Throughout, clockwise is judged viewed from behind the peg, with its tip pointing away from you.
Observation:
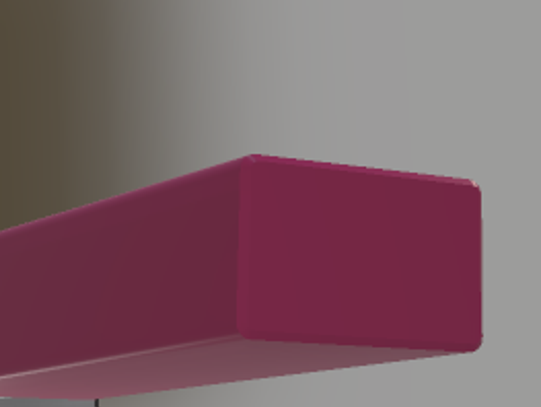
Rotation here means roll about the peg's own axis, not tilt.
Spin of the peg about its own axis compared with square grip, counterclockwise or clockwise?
counterclockwise
